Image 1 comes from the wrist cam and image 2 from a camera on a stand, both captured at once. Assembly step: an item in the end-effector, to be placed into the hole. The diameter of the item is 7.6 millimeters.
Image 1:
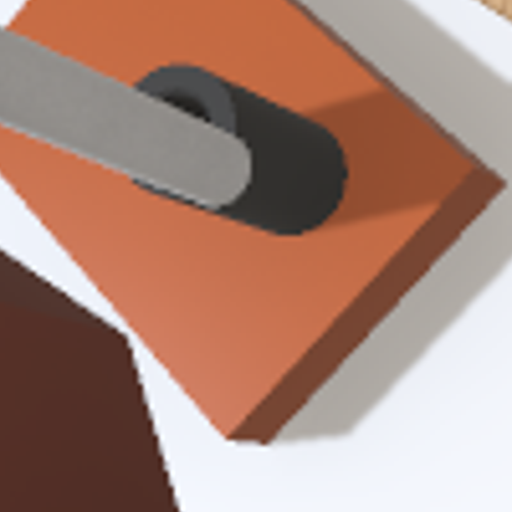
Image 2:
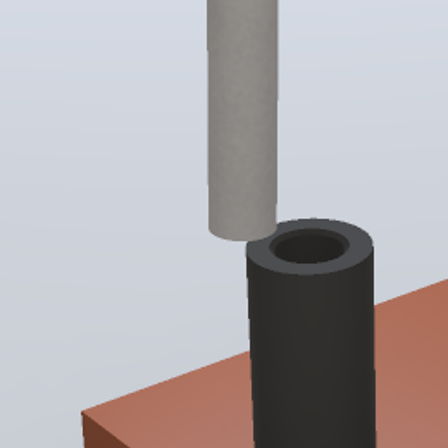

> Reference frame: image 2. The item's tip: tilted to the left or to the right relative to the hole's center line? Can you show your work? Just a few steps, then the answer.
Tip at [242, 226]
20 mm back along its center line: [242, 57]
If it were straight, that would be at [235, 58]
The difference has a component of 7.4 px to the right
At about 9.32 px/mm, that's 7.4 / 9.32 = 0.8 mm
Its tail end leans asin(0.8 / 20) = 2° that way, so its tip points to the left
Answer: Left

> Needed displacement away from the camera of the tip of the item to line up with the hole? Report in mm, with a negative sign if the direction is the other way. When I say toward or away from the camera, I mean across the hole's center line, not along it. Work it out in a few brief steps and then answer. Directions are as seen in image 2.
Image 2: tip at [242, 226], hole at [309, 245]
Image 1: tip at [216, 169], hole at [173, 129]
Let g be the gap along the axis, d the offset away from image 2's camera, and s the offset to the right in image 2
s ≈ -7.5 mm
In image 2 it looks 2.4 mm out along the axis: 0.9 g + 0.44 d + 0.01 s = 2.4
In image 1 it looks 2.1 mm across the axis (down is positive): 0.57 d - 0.82 s = 2.1
Solving: g = 6.2 mm, d = -7.1 mm
Answer: 7.1
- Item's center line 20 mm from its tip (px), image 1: [111, 123]
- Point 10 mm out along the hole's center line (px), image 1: [126, 110]
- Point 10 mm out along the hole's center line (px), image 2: [307, 166]
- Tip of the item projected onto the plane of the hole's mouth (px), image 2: [244, 276]
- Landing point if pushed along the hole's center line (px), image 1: [244, 179]

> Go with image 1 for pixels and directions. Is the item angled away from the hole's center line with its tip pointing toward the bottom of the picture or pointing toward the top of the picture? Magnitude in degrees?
1° down

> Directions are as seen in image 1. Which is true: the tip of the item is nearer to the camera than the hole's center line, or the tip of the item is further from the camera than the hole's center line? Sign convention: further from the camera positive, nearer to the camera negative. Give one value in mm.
-10.0
